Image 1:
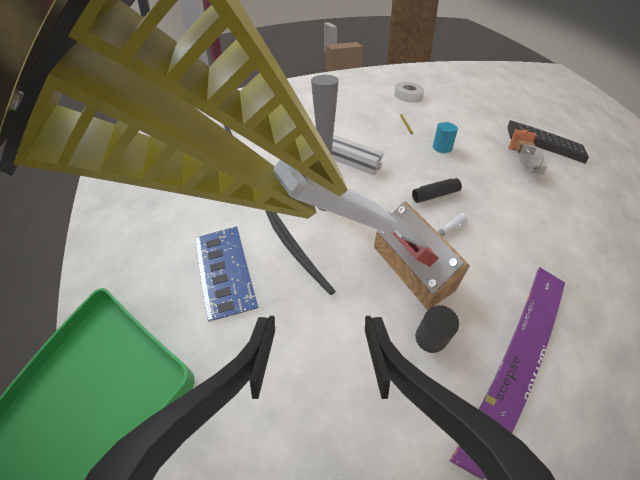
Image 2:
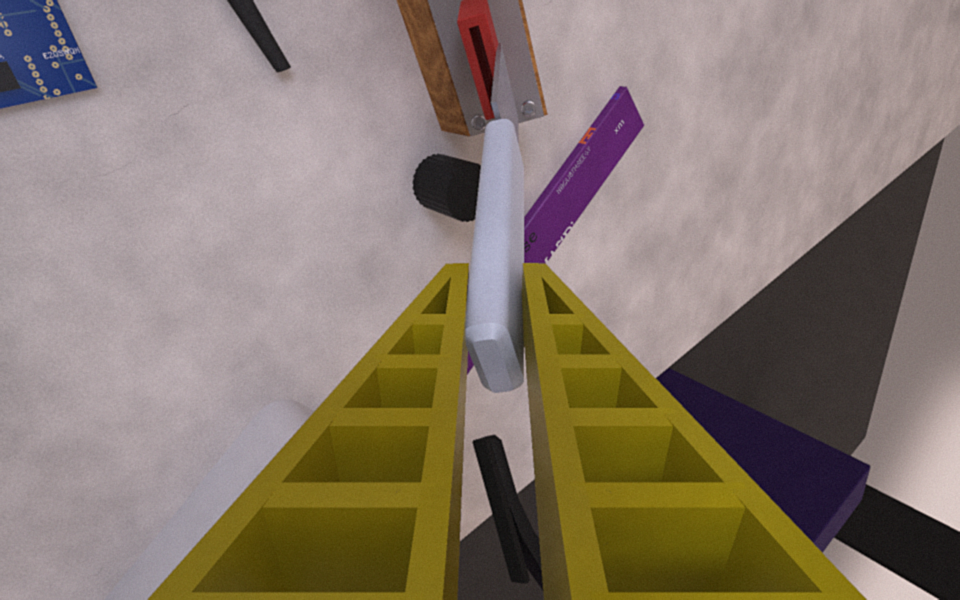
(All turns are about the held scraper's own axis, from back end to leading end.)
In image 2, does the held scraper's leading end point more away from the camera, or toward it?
away
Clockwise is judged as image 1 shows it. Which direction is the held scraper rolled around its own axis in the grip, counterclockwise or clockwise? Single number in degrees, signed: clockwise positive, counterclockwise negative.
-14.3
